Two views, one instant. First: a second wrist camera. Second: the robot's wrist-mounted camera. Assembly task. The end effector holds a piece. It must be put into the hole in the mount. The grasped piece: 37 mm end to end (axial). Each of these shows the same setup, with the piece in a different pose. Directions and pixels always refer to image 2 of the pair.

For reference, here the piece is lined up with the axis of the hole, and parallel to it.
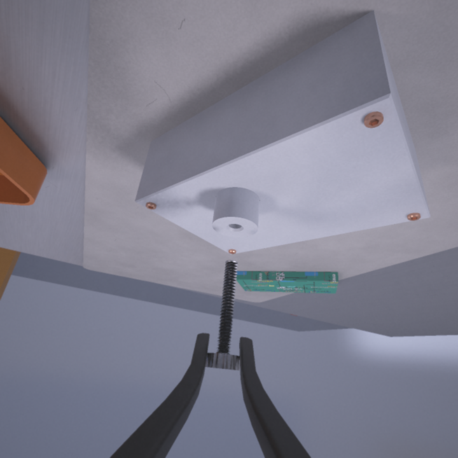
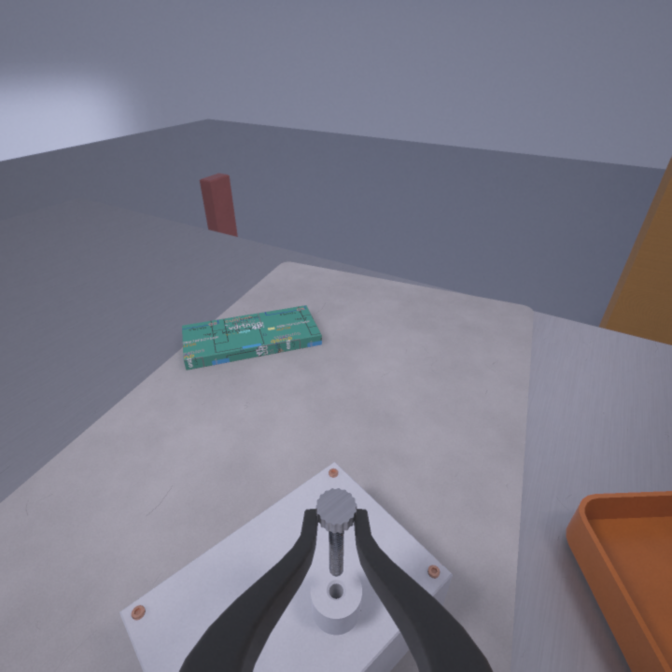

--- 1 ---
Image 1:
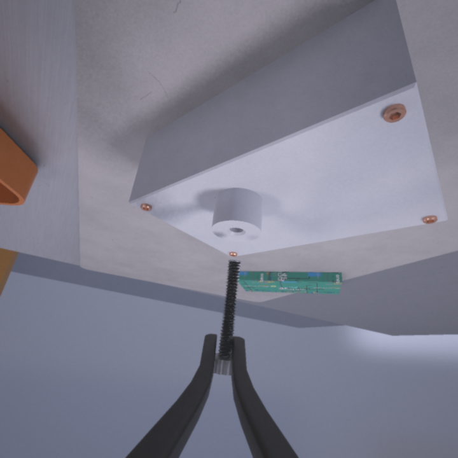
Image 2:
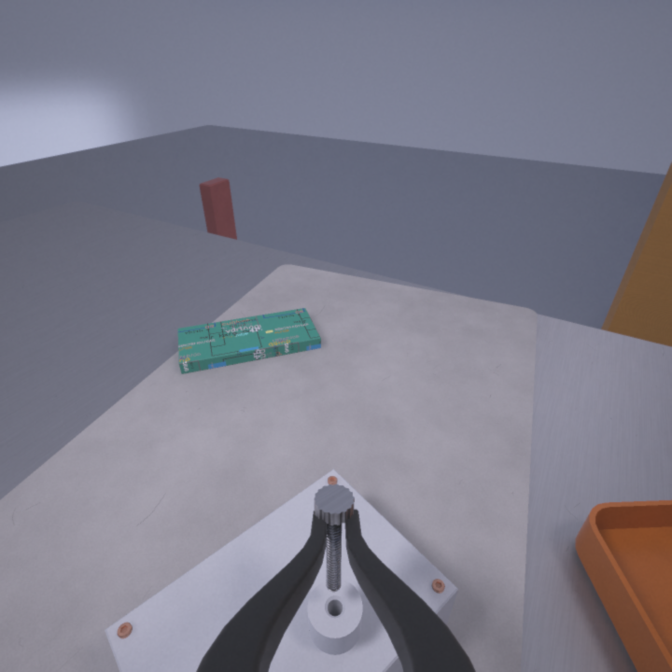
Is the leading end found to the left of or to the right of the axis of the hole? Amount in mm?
left, 0.5 mm
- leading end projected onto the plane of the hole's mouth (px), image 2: (333, 600)
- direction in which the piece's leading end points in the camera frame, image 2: [-0.01, 0.92, 0.39]

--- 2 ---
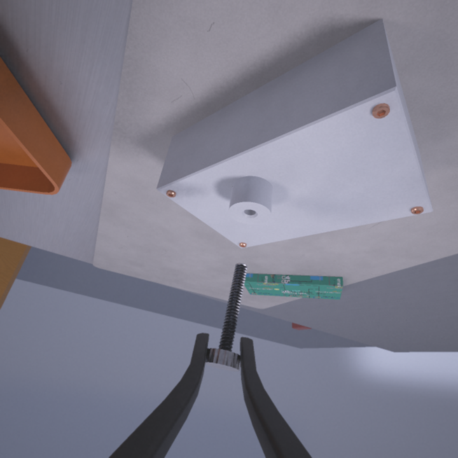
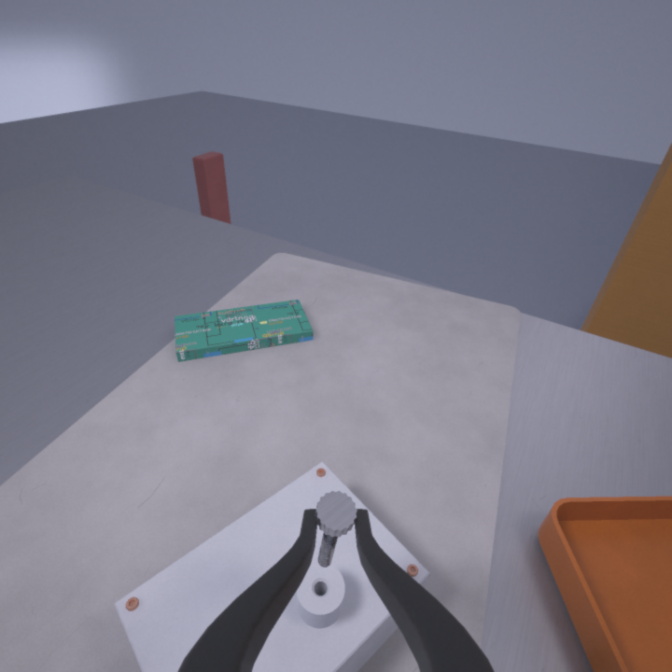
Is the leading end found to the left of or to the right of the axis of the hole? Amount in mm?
right, 0.9 mm
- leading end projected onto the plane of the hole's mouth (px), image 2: (322, 590)
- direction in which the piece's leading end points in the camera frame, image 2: [-0.11, 0.74, 0.66]

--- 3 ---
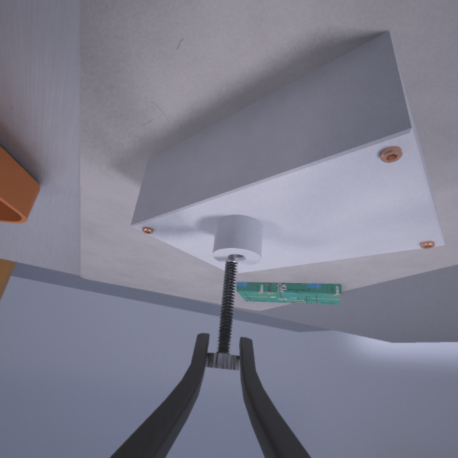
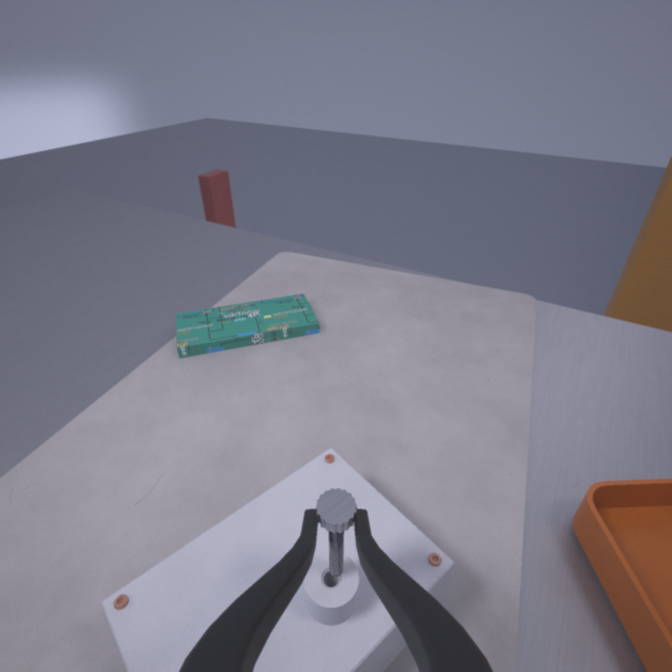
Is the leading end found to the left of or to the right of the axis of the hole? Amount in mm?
right, 1.7 mm
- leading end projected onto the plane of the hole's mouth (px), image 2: (336, 571)
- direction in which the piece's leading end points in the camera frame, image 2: [0.00, 0.82, 0.58]

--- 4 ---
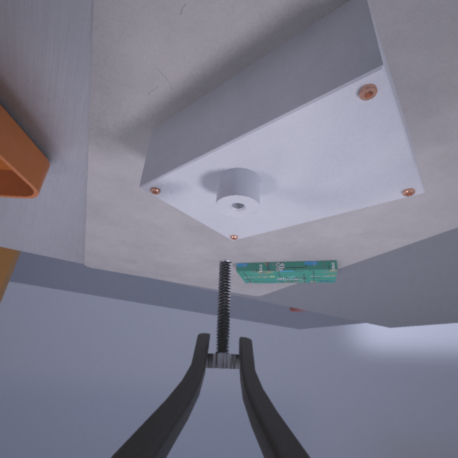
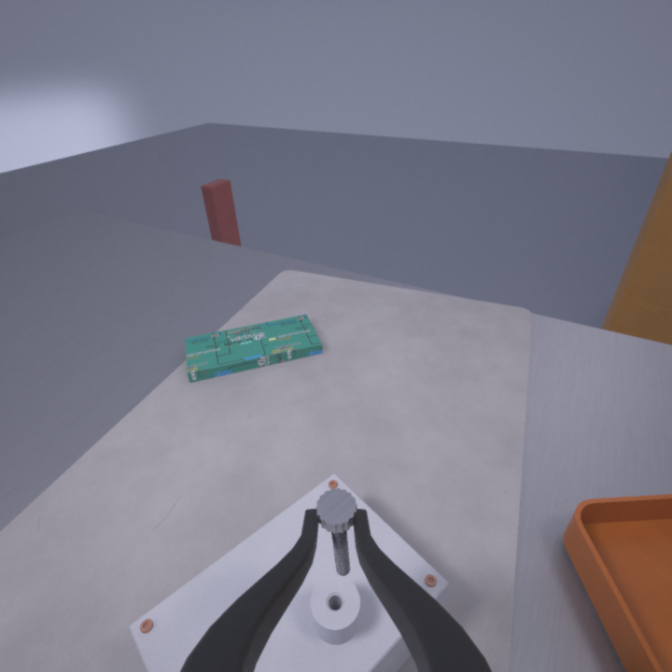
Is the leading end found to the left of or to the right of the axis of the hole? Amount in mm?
right, 3.5 mm
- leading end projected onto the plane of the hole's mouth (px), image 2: (344, 601)
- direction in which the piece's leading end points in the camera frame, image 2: [0.06, 0.81, 0.58]

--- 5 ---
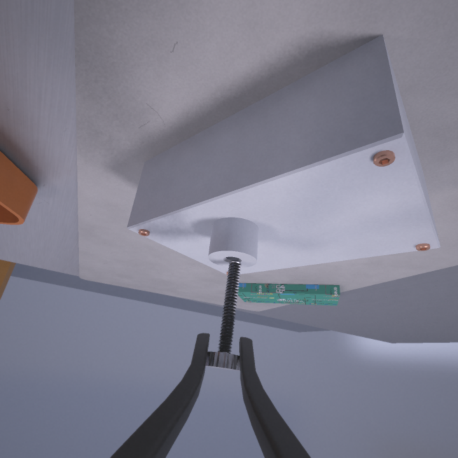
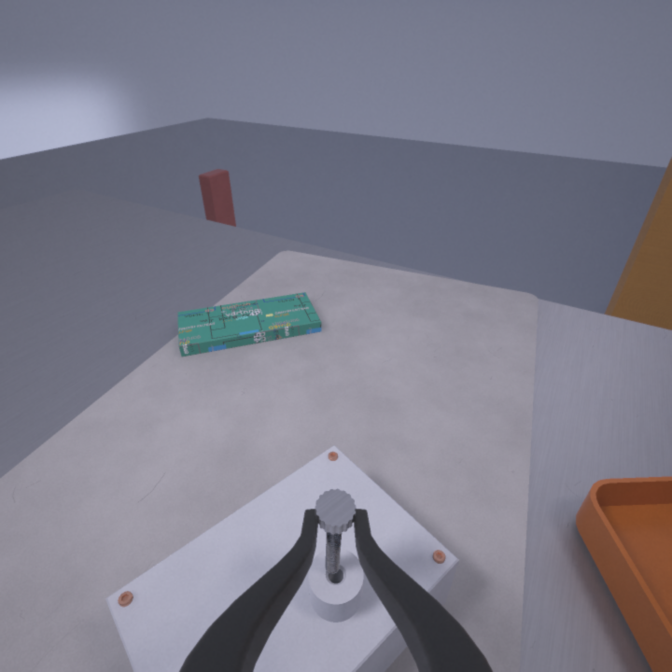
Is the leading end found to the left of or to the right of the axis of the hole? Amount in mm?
left, 1.3 mm
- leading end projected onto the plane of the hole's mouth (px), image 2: (332, 567)
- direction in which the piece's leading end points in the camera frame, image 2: [-0.03, 0.80, 0.60]
